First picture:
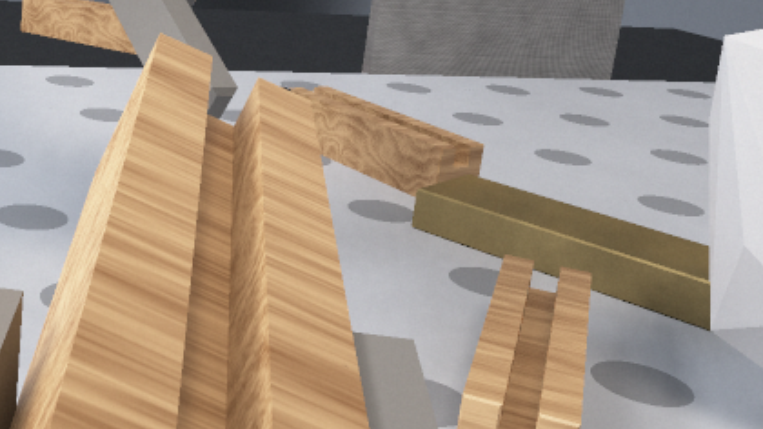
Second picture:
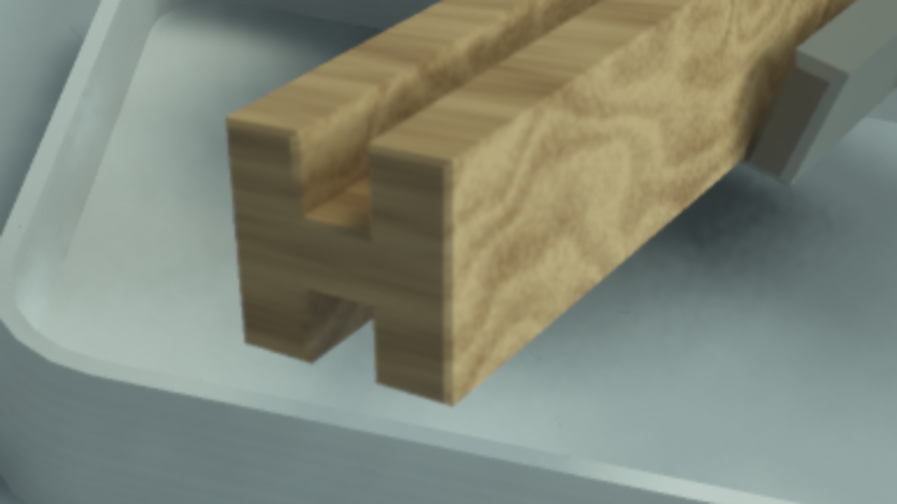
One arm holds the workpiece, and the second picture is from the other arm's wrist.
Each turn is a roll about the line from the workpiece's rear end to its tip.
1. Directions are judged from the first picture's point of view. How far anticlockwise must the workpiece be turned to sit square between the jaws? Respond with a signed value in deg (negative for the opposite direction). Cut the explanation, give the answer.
18.8

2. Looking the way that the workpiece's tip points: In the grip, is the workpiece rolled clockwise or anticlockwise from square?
clockwise

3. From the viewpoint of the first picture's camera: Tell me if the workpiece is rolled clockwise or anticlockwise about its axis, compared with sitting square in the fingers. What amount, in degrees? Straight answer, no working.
clockwise, 18.8°

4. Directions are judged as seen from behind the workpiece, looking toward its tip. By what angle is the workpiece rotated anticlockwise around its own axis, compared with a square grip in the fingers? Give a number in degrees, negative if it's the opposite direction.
-18.8
